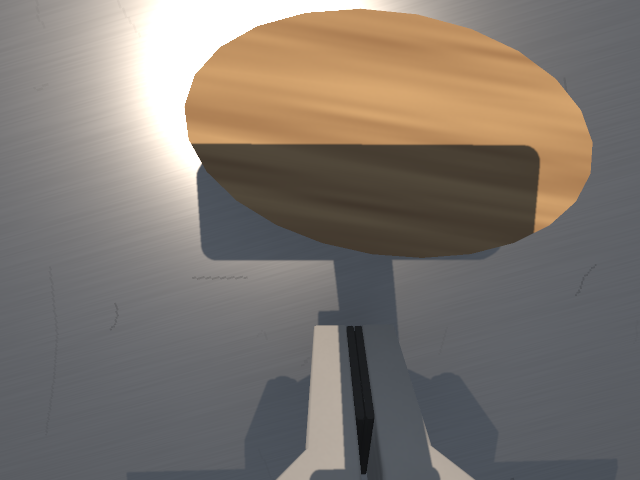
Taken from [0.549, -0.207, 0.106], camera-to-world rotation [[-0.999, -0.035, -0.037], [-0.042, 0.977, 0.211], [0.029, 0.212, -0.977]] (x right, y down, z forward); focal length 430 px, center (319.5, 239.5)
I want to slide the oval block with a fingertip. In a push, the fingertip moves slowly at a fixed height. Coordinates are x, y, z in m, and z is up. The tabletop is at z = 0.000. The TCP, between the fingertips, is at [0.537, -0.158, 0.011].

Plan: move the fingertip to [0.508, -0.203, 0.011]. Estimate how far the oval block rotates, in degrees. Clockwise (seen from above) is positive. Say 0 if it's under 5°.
-37
